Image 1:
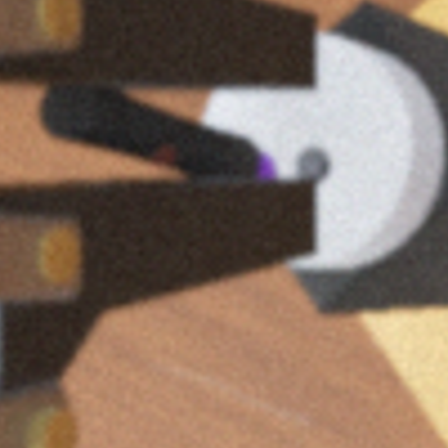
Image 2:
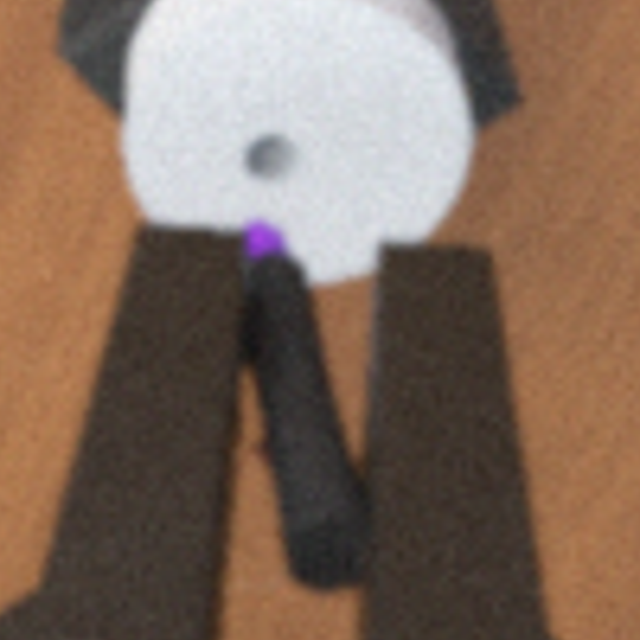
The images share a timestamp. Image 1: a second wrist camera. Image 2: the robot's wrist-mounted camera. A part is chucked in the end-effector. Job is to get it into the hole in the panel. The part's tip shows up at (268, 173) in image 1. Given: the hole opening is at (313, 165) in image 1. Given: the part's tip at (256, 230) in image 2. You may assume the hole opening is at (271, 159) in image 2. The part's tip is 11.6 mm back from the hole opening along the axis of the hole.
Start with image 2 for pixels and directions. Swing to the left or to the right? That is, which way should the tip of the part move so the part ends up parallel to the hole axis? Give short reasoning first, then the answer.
Tip at (256, 230)
30 mm back along its center line: (310, 459)
If it were straight, that would be at (269, 461)
The difference has a component of 41.4 px to the right
At about 13.14 px/mm, that's 41.4 / 13.14 = 3.2 mm
Its rear end leans asin(3.2 / 30) = 6° that way, so its tip points to the left
Answer: right
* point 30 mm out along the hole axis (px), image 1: (189, 147)
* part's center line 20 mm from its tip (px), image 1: (180, 144)
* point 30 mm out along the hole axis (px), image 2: (286, 364)
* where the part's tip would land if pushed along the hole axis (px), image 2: (251, 157)
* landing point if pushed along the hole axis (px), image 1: (311, 179)
